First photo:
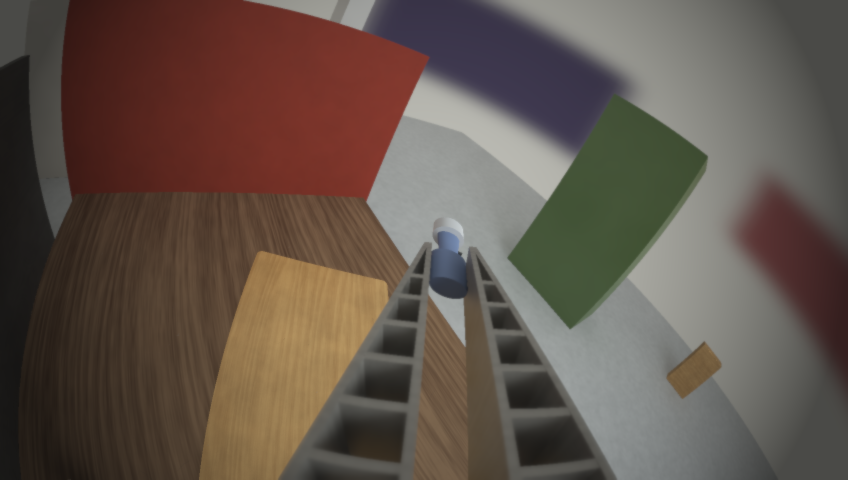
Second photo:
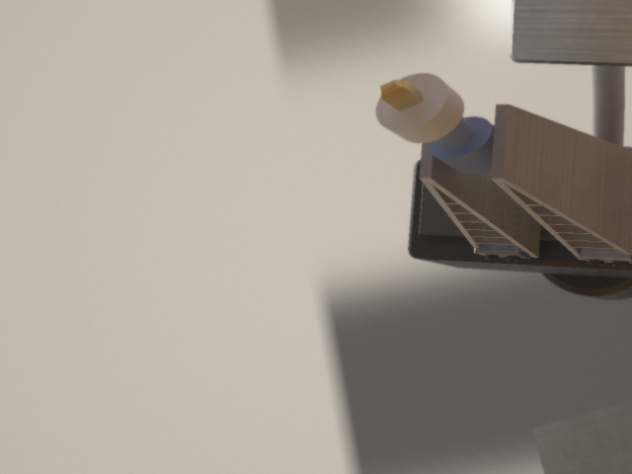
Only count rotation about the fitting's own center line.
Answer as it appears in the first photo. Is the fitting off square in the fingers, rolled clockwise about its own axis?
yes
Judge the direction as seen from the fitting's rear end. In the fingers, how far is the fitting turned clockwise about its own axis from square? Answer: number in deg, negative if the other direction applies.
20
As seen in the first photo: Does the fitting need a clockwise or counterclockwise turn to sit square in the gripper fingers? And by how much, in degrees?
counterclockwise, 20°
